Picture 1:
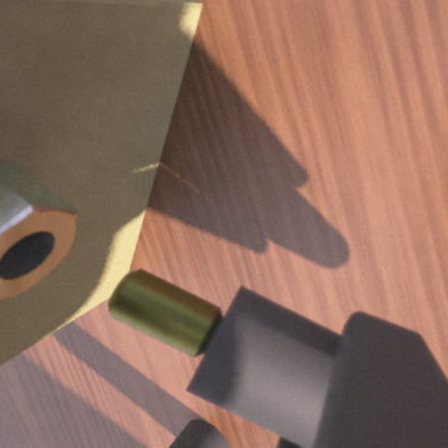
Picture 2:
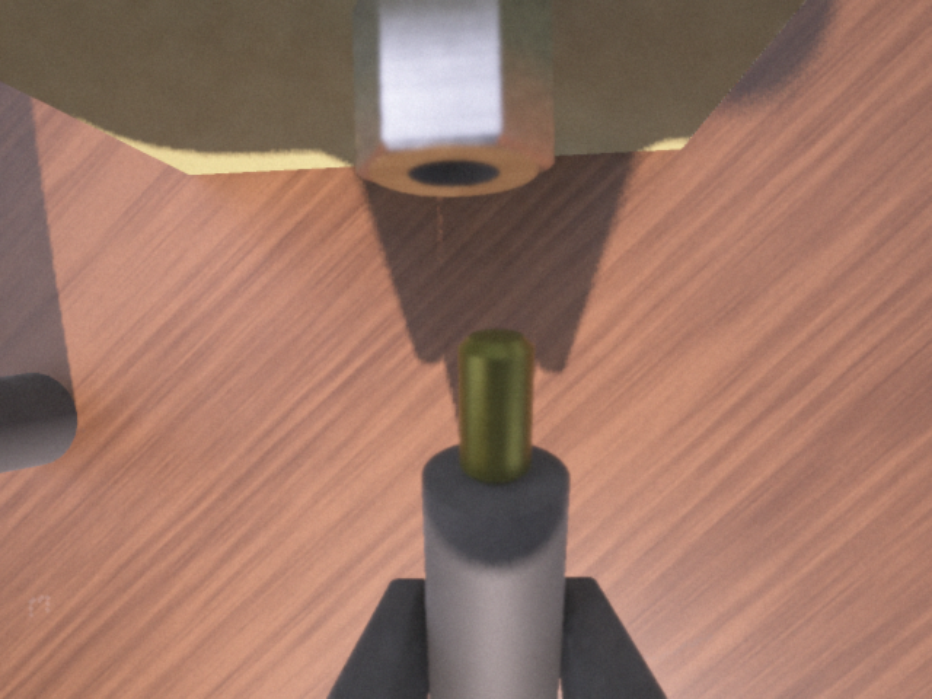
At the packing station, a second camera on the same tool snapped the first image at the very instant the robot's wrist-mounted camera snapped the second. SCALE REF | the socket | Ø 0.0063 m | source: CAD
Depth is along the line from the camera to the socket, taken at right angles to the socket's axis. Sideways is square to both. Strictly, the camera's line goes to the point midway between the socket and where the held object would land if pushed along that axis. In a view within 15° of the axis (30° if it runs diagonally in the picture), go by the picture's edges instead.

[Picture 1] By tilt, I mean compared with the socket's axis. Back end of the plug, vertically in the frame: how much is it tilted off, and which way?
12°, up
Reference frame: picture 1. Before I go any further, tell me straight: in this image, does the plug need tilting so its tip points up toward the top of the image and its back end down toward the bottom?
Yes
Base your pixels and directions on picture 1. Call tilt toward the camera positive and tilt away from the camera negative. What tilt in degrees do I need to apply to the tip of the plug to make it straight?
-11°
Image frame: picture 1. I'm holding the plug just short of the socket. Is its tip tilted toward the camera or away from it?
Toward the camera.
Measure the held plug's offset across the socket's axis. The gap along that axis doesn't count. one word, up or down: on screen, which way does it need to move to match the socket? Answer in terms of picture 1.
down
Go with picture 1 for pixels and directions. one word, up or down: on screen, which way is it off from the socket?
up
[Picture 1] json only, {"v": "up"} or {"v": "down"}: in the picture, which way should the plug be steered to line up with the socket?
{"v": "down"}
